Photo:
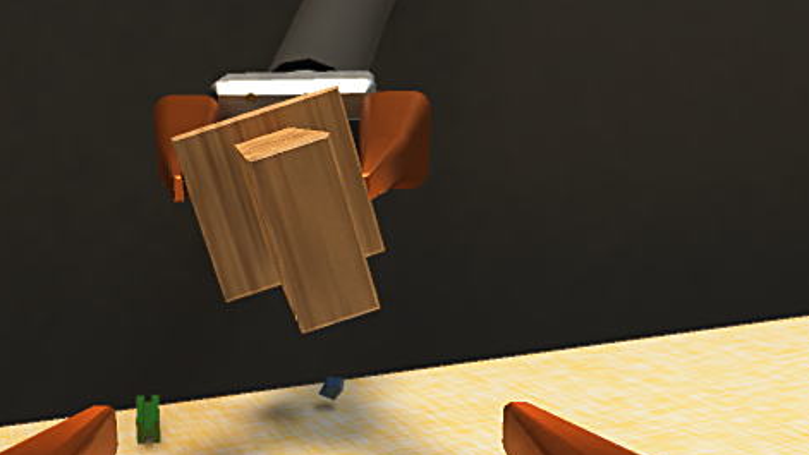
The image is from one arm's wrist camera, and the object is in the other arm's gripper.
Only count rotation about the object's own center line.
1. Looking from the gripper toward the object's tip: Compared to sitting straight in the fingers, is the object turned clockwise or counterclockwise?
Clockwise
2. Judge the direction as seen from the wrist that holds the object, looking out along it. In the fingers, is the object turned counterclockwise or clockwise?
Clockwise
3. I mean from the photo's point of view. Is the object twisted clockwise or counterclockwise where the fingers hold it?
Counterclockwise
